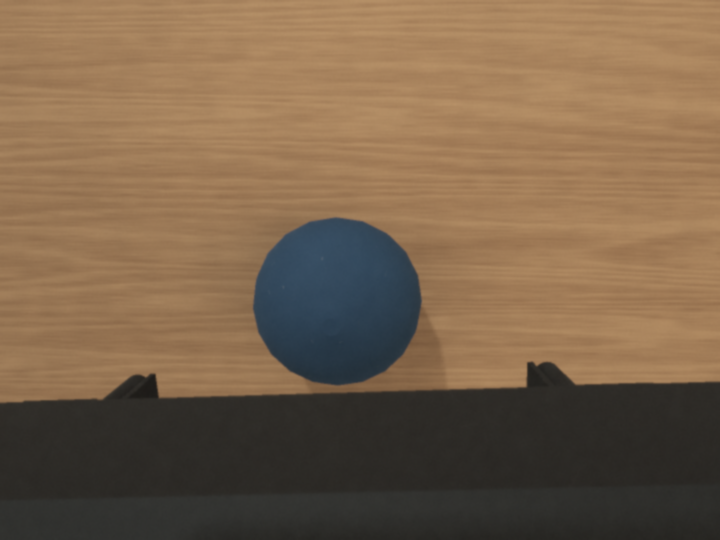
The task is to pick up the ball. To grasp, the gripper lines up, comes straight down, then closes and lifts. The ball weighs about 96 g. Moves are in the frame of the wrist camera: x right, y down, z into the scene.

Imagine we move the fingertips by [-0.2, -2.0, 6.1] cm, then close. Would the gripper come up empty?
No.

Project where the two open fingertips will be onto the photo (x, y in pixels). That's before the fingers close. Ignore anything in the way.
[220, 301] and [464, 293]

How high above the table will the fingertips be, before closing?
3.1 cm

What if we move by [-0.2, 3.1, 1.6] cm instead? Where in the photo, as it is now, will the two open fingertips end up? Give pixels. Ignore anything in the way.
[176, 472] and [500, 465]

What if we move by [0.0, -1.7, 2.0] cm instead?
[187, 320] and [502, 309]
